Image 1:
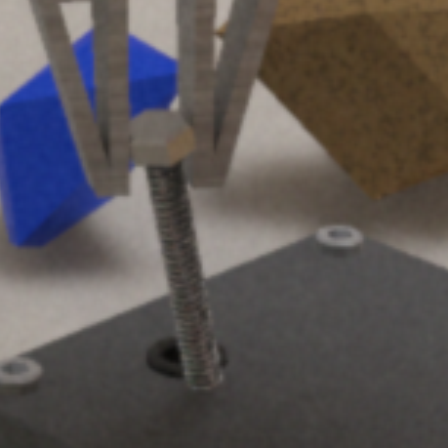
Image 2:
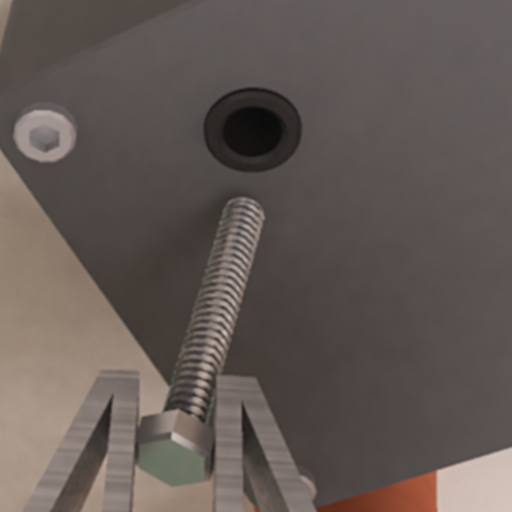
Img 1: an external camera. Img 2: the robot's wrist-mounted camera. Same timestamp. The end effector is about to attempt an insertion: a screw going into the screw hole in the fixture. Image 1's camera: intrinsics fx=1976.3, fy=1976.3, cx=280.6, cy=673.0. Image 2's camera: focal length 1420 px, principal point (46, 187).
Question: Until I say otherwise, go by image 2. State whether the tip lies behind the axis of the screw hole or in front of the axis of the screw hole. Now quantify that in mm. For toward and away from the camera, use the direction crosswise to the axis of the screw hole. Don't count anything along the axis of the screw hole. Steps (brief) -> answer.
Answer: Image 2: tip at (244, 211), screw hole at (252, 135)
Image 1: tip at (204, 381), screw hole at (186, 351)
Let g be the gap along the axis, d the offset away from image 2's camera, and s the offset to the right in image 2
s ≈ -0.9 mm
In image 2 it looks 7.3 mm out along the axis: 0.55 g + 0.84 d = 7.3
In image 1 it looks -3.1 mm out along the axis: 0.9 g - 0.42 d + 0.15 s = -3.1
Solving: g = 0.6 mm, d = 8.3 mm
=> 8.3 mm behind
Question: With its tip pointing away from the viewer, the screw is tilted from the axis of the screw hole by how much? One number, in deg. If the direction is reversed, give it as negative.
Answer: -6
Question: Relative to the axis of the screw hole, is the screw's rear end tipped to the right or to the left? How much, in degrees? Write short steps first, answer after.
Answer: Tip at (244, 211)
30 mm back along its center line: (174, 453)
If it were straight, that would be at (248, 434)
The difference has a component of 75.6 px to the left
At about 12.52 px/mm, that's 75.6 / 12.52 = 6.0 mm
Its rear end leans asin(6.0 / 30) = 12° that way, so its tip points to the right
=> 12° left
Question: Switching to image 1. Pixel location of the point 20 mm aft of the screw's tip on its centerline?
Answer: (174, 221)
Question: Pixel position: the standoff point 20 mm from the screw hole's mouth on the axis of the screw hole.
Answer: (186, 179)
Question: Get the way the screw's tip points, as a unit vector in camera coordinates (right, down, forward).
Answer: [0.13, 0.70, 0.70]
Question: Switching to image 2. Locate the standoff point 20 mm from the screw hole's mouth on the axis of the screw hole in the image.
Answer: (256, 268)
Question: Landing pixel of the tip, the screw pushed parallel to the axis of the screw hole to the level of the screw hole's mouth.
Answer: (244, 207)
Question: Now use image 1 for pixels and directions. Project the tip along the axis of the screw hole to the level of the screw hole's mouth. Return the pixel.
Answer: (204, 385)
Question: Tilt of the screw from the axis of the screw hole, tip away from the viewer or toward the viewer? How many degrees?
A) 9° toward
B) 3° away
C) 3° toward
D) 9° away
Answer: D
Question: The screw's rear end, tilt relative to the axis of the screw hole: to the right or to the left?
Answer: left
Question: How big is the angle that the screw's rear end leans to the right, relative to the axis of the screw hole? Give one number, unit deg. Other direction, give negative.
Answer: -9
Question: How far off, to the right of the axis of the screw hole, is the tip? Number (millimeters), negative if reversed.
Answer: 2.0
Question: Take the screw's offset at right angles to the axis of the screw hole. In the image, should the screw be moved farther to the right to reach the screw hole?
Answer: No
